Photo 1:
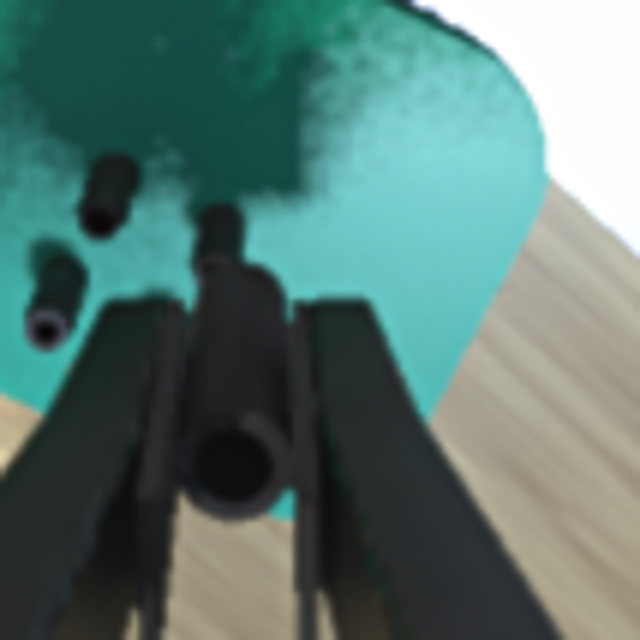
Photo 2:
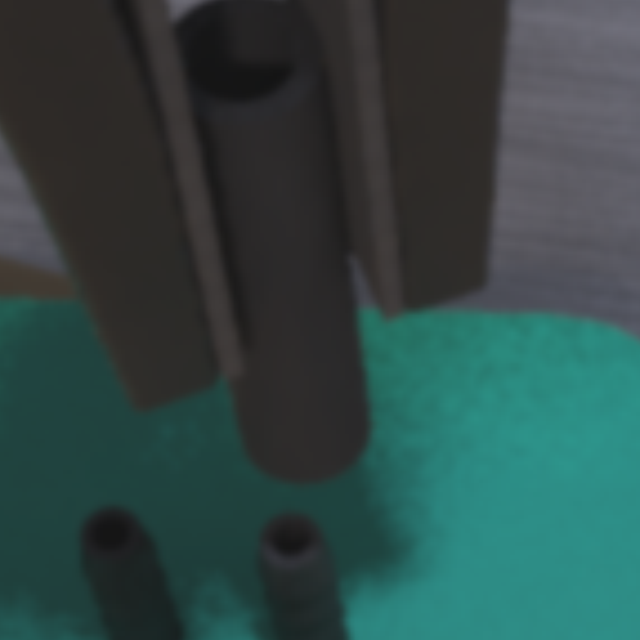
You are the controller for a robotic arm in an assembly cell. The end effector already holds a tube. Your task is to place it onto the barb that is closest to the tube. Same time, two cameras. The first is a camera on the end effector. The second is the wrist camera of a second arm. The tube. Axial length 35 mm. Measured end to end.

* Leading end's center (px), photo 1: (240, 304)
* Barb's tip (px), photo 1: (215, 276)
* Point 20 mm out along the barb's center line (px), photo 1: (204, 353)
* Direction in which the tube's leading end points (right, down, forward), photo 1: [0.00, -0.16, 0.99]
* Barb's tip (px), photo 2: (290, 539)
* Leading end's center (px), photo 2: (306, 428)
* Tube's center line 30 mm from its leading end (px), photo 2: (253, 124)
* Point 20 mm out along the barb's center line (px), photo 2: (254, 379)
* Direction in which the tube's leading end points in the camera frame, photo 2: [0.01, 0.41, 0.91]
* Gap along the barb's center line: 10.7 mm
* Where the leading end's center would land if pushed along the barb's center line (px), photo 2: (322, 512)
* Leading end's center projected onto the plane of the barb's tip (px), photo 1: (244, 265)
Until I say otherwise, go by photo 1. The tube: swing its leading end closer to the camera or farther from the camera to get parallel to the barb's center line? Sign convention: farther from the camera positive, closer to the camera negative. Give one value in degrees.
-1.0
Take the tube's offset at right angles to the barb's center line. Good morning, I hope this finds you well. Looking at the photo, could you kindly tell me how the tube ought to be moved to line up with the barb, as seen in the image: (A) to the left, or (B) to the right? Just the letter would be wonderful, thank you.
A
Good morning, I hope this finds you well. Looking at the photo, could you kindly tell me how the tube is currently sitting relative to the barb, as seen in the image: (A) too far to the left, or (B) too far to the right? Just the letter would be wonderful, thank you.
B
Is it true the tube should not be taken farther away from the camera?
No
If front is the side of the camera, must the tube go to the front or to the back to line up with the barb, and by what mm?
To the back, 1.3 mm.
